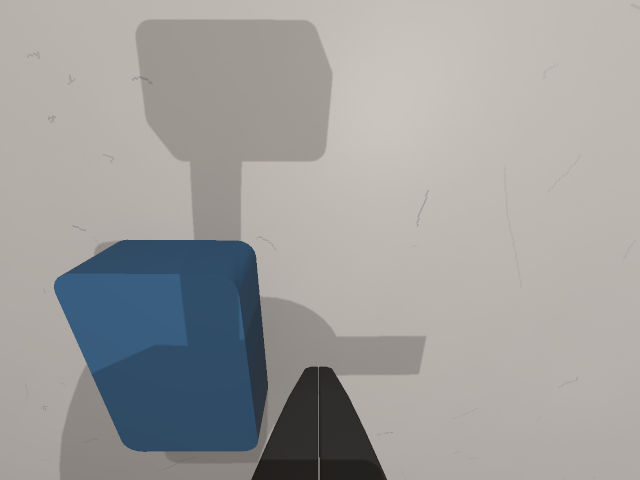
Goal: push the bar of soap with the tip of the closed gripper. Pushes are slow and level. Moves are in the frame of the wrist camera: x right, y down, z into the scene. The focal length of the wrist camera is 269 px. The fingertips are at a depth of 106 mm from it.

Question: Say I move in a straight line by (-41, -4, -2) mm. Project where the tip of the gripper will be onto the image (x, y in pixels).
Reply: (212, 363)

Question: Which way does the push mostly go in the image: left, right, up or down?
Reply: left

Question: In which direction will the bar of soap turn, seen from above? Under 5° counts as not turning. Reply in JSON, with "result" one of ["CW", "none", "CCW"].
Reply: {"result": "none"}

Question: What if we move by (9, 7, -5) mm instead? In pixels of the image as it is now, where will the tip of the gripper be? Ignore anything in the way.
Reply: (342, 397)
